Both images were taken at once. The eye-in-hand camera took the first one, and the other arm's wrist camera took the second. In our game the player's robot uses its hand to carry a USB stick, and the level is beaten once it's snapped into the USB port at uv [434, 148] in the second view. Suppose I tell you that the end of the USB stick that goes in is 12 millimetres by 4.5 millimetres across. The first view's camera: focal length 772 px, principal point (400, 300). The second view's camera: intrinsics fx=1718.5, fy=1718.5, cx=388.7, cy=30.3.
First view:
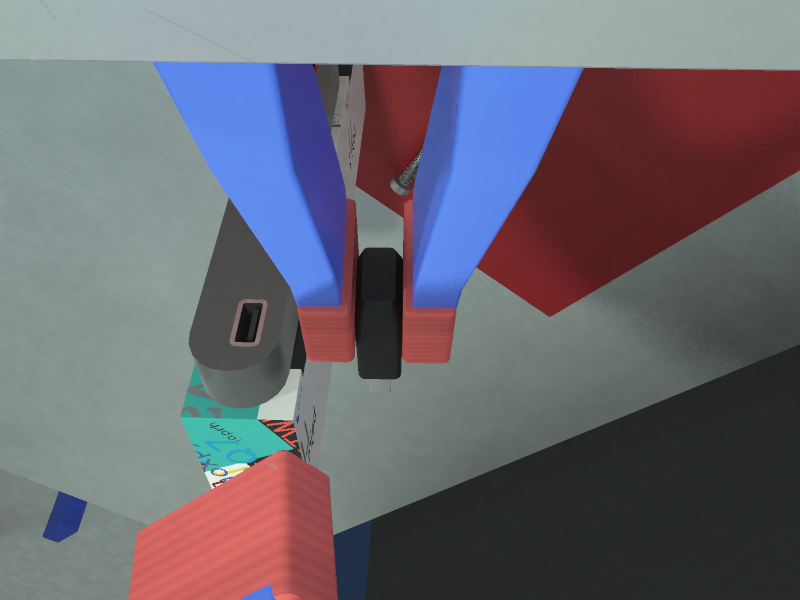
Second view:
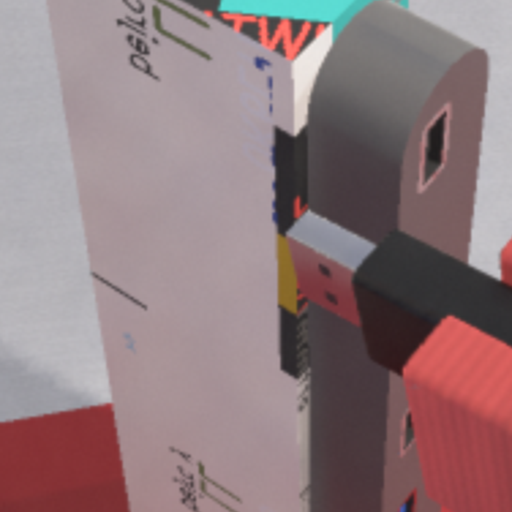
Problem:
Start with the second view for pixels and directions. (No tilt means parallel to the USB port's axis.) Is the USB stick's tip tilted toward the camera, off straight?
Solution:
No.
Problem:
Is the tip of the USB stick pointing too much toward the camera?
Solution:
No
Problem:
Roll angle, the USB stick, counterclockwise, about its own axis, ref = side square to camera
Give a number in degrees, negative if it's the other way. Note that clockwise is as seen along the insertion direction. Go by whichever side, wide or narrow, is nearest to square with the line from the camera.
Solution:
-29.0
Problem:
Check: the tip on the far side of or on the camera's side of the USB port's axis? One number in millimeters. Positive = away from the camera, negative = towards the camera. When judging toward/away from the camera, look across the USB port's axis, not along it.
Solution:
-30.7
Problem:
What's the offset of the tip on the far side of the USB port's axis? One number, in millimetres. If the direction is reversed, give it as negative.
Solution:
-30.7
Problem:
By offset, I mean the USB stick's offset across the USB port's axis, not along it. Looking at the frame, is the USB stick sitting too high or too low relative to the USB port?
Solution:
Too low
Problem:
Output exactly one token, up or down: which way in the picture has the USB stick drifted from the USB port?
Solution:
down
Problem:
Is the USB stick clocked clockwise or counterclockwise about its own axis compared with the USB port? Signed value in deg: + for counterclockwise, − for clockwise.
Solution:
+2.2
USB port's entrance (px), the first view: (249, 322)
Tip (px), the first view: (381, 369)
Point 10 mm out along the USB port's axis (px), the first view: (241, 295)
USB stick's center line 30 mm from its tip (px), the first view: (379, 300)
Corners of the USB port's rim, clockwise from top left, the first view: (243, 302), (263, 303), (254, 342), (234, 342)
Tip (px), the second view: (303, 252)
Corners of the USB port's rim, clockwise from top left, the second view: (446, 108), (441, 164), (422, 187), (426, 130)
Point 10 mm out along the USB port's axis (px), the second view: (494, 181)
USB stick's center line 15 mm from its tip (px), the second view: (400, 304)
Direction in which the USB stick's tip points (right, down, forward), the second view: [-0.79, -0.34, 0.50]
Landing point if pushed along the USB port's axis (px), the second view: (289, 244)
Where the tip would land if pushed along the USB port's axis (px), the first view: (381, 374)
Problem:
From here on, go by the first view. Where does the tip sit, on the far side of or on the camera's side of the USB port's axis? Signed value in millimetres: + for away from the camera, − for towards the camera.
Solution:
-22.9
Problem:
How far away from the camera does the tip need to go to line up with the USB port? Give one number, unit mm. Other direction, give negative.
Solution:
+22.9
